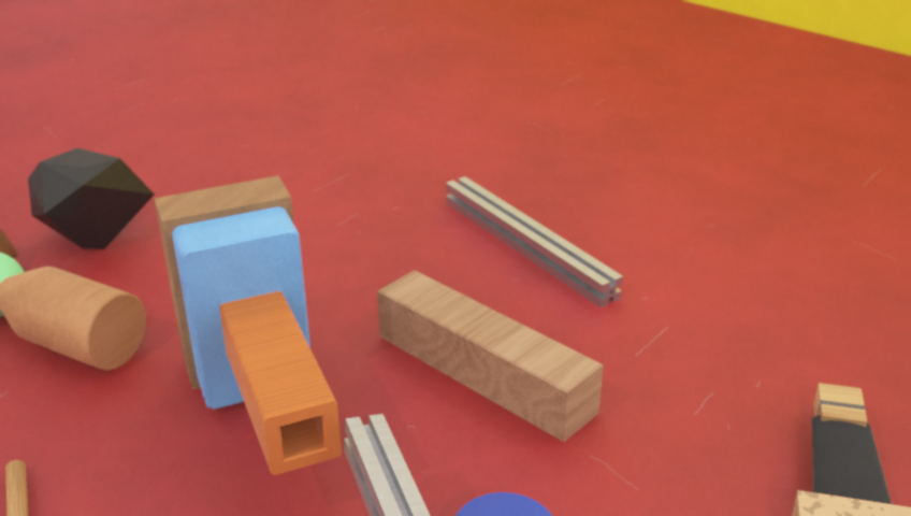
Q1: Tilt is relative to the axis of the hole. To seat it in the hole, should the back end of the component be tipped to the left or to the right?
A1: right
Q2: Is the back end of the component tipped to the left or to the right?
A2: left
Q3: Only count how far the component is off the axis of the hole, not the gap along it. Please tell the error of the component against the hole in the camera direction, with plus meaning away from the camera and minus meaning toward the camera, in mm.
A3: +4 mm
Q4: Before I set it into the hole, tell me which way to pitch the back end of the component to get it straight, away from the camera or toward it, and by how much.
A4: Away from the camera by 4°
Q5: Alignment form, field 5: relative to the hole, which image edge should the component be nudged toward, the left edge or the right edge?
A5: Left edge
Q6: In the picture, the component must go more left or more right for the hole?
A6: More left
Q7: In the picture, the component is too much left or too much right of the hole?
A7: Too much right
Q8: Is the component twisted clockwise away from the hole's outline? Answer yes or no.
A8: Yes
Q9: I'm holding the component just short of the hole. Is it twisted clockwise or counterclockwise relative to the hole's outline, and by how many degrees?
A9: Clockwise, 7 degrees.
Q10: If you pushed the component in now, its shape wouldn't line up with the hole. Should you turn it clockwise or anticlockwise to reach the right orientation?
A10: Turn it anticlockwise.
